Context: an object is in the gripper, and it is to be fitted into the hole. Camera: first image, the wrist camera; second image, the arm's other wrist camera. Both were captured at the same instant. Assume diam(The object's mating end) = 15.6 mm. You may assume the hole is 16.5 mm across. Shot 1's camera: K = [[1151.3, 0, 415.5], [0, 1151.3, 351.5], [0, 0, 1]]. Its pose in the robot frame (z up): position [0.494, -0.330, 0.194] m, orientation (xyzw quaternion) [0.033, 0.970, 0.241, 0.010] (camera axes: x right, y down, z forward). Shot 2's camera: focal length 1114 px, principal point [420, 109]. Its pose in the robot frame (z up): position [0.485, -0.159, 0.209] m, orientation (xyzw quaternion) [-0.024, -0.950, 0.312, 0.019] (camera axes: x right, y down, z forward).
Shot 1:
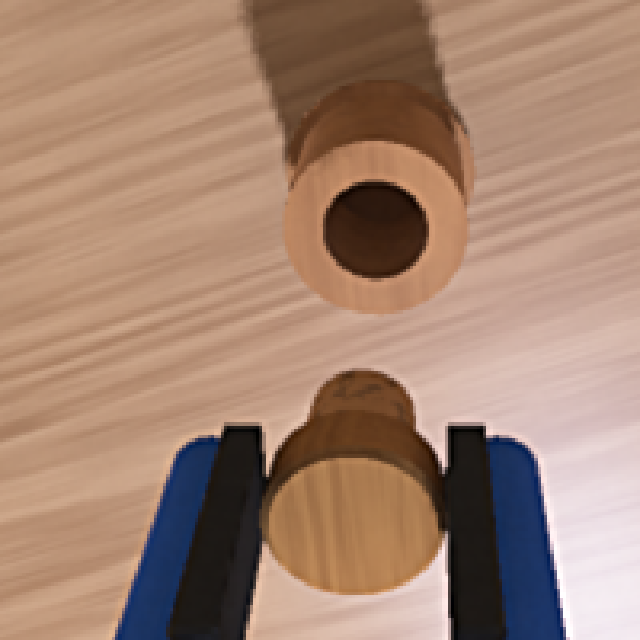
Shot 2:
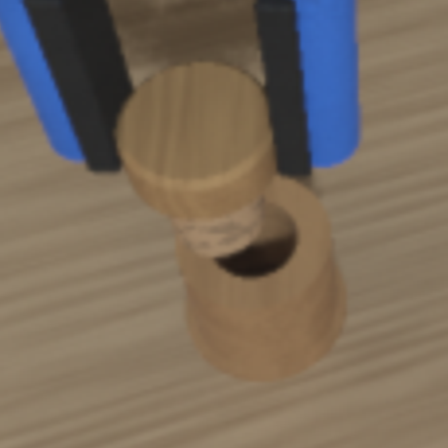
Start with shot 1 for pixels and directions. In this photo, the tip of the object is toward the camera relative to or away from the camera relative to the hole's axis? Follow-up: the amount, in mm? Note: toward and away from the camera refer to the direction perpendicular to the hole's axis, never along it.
away, 14.1 mm

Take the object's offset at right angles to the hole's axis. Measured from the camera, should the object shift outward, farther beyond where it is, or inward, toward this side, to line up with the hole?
Inward

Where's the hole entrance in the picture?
[375, 231]

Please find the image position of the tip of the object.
[363, 414]

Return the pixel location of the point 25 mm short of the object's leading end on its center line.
[353, 525]

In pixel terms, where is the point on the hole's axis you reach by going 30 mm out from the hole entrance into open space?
[367, 316]

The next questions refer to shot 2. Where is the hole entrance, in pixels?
[253, 238]

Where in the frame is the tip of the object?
[218, 216]

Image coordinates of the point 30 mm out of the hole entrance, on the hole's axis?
[235, 146]

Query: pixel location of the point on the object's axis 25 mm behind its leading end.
[196, 121]

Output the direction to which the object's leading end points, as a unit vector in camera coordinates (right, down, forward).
[-0.02, 0.59, 0.80]

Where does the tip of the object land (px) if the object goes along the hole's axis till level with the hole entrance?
[241, 307]

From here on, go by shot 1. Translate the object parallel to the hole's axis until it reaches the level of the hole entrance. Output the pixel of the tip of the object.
[371, 312]

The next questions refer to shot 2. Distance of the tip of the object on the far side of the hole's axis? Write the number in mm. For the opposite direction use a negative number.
-13.3

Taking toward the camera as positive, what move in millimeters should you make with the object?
-13.3 mm
